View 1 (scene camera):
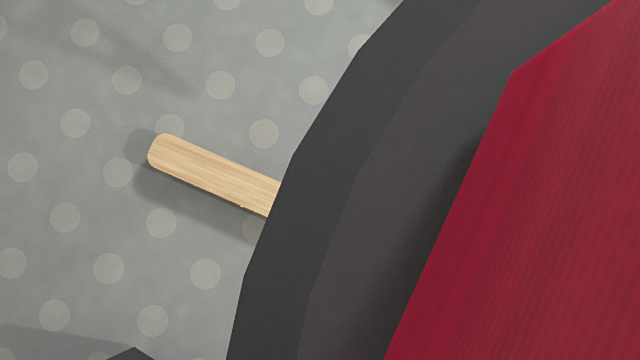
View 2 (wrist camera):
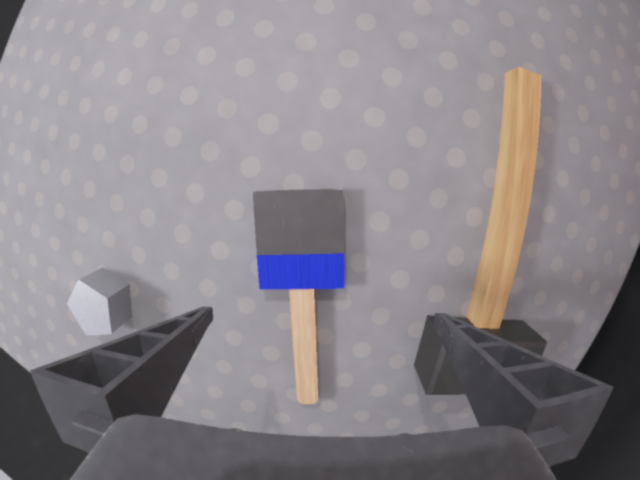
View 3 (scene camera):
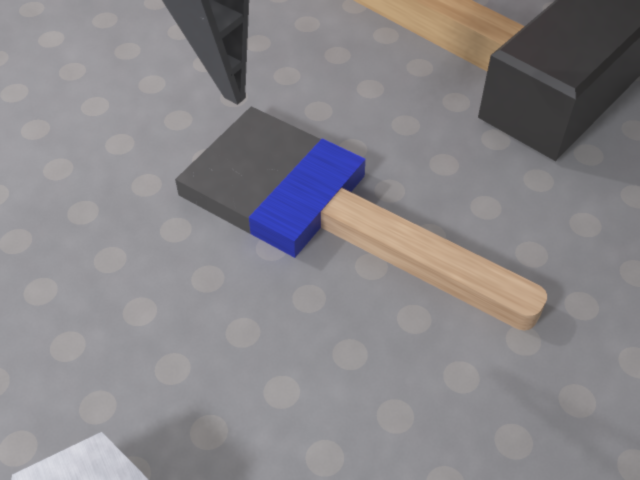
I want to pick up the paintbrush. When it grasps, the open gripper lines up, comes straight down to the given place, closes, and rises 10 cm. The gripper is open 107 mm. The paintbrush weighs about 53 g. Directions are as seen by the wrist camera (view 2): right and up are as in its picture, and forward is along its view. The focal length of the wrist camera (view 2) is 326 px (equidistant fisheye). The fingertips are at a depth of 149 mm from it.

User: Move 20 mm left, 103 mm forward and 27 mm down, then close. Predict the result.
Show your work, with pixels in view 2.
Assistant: Open fingertips: (231, 316) and (364, 322)
Their height above the table: 2 mm
Way in: clear.
The fingers overlap it by 10 mm from their tips.
Width at the pads: 17 mm
Once gripped, the pads press on it head-on.
Weight: about 53 g
Center of mass: (301, 280), 35 mm horizontally from the middle of where it's gripped
The pads can hold that.
Answer: It's held firmly, and lifts cleanly.

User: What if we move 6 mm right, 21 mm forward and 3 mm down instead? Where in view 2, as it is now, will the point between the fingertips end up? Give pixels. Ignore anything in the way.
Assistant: (334, 315)

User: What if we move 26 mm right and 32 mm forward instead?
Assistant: (368, 305)
